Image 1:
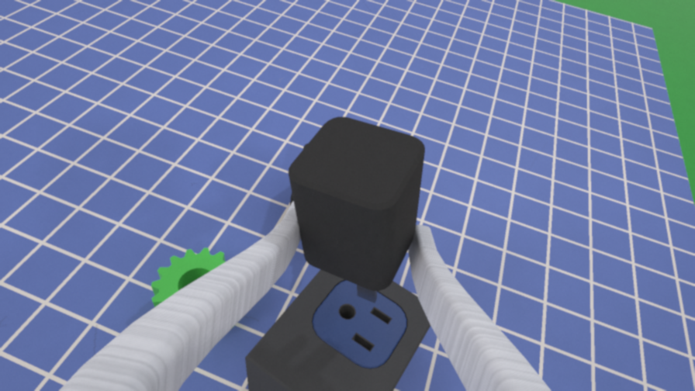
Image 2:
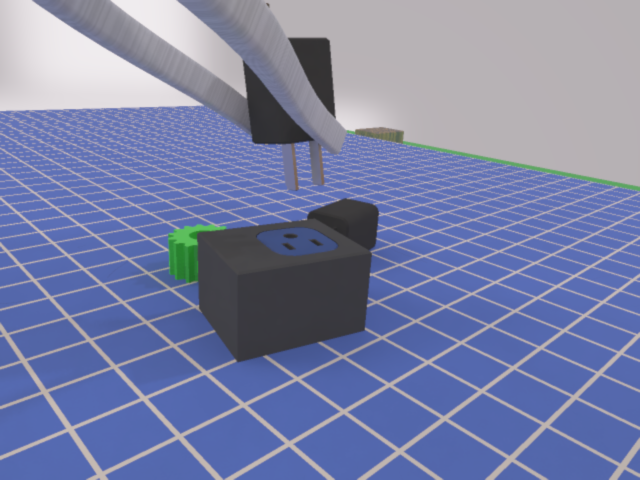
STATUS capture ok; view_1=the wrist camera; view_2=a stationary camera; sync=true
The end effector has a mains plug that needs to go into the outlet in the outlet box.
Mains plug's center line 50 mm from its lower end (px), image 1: (358, 172)
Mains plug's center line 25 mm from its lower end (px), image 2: (292, 124)
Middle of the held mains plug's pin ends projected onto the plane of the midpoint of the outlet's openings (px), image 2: (296, 235)
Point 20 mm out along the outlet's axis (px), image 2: (298, 193)
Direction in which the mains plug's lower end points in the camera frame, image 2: [0.09, 0.96, 0.25]
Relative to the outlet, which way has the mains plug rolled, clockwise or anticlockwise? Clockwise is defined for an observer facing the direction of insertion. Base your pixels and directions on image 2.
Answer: Anticlockwise
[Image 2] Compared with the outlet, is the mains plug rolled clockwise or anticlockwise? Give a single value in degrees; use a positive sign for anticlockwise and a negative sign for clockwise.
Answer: 7
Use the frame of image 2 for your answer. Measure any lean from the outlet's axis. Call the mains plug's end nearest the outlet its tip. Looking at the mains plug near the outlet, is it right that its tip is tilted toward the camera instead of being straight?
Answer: Yes
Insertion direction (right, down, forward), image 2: [-0.06, 0.94, 0.34]
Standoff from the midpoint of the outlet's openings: 21 mm
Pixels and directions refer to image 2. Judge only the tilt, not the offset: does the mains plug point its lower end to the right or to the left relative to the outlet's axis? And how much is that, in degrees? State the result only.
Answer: Right, 8°
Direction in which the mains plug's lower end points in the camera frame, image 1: [0.04, 0.67, 0.74]
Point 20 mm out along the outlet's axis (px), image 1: (369, 293)
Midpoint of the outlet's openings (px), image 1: (360, 320)
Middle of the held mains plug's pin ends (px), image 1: (361, 277)
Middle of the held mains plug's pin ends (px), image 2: (298, 186)
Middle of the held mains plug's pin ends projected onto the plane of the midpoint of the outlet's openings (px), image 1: (352, 306)
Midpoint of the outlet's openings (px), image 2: (296, 240)
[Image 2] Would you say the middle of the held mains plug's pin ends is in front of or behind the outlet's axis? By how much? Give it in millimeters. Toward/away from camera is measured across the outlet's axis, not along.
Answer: Behind, 6 mm
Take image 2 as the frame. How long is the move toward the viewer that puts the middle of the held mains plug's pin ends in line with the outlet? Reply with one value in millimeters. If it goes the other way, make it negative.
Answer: 6
